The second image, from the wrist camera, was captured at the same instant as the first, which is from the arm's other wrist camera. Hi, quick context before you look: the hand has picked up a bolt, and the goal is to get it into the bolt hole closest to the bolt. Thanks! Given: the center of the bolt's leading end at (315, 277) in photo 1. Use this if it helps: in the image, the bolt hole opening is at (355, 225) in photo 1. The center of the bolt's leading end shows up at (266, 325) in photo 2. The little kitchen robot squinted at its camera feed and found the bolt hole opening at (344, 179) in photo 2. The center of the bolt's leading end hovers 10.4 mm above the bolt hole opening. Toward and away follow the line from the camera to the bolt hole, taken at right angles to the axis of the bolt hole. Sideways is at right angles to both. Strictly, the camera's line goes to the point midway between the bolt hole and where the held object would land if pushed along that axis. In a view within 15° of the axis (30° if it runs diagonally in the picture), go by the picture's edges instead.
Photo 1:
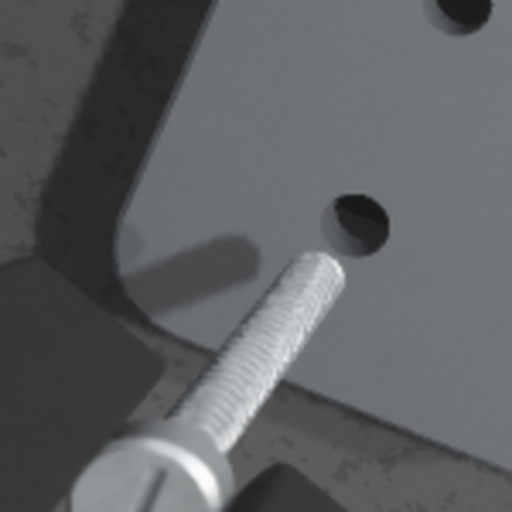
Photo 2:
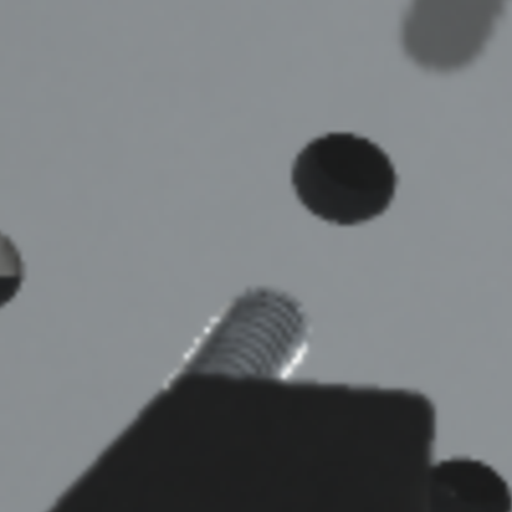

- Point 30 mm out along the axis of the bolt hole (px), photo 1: (169, 450)
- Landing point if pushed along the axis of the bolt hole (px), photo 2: (343, 199)
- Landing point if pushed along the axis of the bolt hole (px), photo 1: (365, 215)
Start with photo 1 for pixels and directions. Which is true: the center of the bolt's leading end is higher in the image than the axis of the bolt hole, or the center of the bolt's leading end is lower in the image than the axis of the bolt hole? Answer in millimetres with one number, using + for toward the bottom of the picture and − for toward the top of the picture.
-0.5
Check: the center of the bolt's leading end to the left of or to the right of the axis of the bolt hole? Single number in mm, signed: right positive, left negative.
+0.6
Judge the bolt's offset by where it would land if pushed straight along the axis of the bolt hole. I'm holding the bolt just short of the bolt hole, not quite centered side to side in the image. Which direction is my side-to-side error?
Rightward.
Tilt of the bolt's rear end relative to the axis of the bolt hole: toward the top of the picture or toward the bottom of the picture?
Down
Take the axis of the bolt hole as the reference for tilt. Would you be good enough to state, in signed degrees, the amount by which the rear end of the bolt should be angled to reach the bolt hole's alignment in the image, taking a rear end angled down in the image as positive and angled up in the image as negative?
-3°
